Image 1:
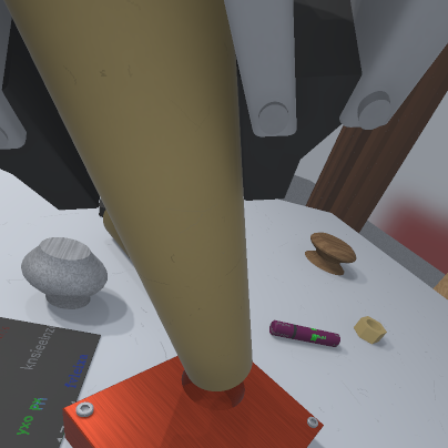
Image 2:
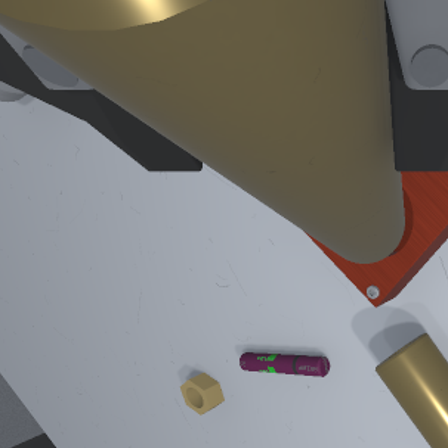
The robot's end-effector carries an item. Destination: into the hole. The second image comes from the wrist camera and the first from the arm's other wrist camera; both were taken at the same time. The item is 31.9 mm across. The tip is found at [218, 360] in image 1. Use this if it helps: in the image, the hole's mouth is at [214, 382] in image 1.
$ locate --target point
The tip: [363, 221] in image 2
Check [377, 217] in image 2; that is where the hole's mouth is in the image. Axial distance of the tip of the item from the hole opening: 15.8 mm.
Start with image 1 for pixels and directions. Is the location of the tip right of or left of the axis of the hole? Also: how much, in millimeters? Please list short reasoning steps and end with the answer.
Tip at [218, 360], hole at [214, 382]
Gap along the axis ≈ 15.8 mm
Pushed straight in, it lands at [209, 381]
Its miss has a component of 4.7 px left
Scale that way ≈ 1.98 px/mm
Offset = 4.7 / 1.98 = 2.4 mm
So: left, 2.4 mm
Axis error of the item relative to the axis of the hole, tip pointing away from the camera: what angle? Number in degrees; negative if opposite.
22
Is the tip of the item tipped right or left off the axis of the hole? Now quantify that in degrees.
right, 18°
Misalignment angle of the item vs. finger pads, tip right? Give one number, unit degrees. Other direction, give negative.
0
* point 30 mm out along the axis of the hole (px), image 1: [233, 340]
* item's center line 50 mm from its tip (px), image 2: [339, 179]
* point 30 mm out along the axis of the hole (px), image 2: [337, 222]
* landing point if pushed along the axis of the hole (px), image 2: [382, 218]
